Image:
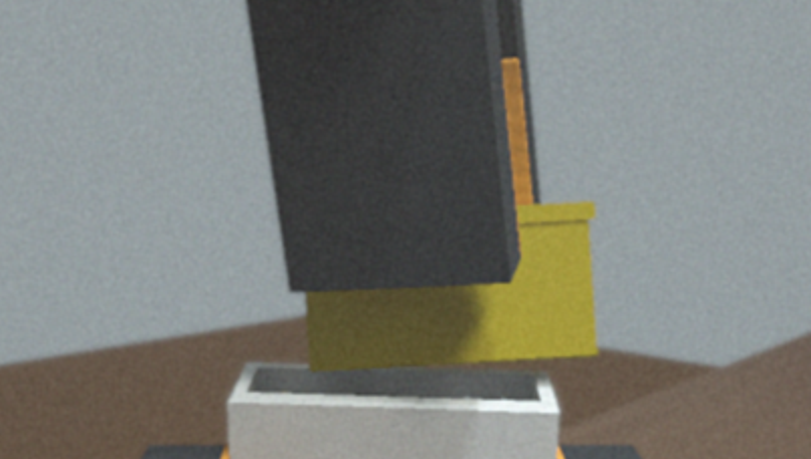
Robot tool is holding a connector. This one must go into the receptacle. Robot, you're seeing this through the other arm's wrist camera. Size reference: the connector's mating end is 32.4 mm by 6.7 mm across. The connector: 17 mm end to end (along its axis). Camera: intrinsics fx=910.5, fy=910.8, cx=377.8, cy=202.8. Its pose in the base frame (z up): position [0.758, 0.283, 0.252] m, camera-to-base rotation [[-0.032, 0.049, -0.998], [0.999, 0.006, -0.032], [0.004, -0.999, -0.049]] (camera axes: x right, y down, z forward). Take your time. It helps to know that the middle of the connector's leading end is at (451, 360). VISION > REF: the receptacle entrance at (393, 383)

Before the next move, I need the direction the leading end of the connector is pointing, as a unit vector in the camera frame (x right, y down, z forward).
[0.06, 1.00, -0.02]

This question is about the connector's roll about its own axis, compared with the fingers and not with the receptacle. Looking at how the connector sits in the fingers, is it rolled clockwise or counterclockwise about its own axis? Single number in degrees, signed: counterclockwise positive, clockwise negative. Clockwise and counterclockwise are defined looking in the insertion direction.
14

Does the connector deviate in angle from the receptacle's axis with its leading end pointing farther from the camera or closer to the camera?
closer

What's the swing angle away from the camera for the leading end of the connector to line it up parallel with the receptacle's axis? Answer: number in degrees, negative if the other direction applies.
14

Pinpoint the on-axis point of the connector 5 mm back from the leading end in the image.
(448, 317)

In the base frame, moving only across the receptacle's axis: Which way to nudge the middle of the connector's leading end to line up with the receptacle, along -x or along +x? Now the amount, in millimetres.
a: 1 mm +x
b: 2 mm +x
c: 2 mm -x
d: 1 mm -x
b

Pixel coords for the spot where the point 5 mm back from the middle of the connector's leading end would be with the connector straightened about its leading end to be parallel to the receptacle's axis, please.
(452, 319)

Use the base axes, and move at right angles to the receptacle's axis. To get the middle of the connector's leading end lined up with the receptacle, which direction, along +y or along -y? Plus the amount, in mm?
7 mm -y

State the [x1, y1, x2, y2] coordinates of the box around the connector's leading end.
[309, 348, 597, 372]

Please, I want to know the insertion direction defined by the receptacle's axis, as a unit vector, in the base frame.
[-0.18, -0.01, -0.98]

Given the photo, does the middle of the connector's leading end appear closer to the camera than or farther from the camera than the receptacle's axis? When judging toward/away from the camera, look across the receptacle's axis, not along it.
farther

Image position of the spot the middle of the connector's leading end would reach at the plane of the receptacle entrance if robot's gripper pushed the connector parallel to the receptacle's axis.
(450, 377)

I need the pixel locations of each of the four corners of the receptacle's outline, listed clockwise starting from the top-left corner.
(257, 367), (534, 375), (541, 401), (245, 392)

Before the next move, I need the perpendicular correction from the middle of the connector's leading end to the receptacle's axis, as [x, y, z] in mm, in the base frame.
[2.1, -6.6, -0.3]

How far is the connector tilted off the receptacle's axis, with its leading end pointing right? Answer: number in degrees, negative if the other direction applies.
5

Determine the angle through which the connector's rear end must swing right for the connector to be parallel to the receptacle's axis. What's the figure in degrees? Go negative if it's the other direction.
5
